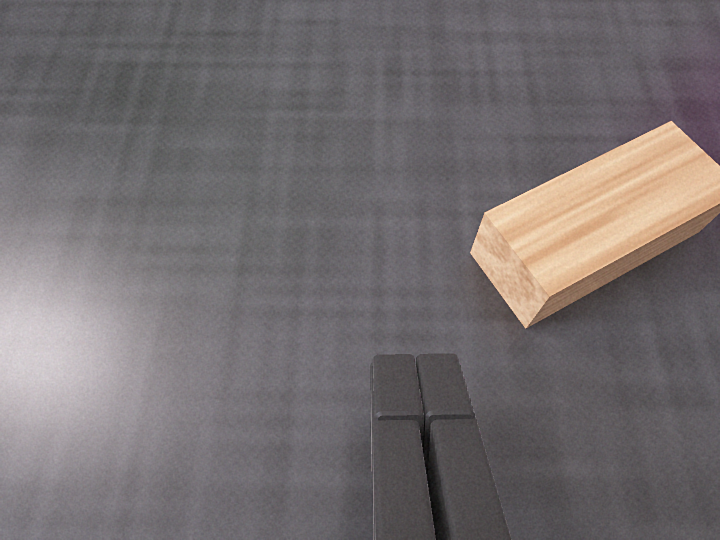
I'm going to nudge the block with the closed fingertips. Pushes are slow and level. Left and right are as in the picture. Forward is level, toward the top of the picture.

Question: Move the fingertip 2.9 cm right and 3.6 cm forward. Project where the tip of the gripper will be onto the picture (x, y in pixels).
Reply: (531, 245)

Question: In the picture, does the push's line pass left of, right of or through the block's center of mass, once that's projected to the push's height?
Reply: Left of it

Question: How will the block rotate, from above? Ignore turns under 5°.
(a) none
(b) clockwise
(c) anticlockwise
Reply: b

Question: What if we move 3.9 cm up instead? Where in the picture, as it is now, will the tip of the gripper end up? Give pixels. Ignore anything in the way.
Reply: (435, 333)

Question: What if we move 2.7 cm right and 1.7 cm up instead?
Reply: (575, 375)
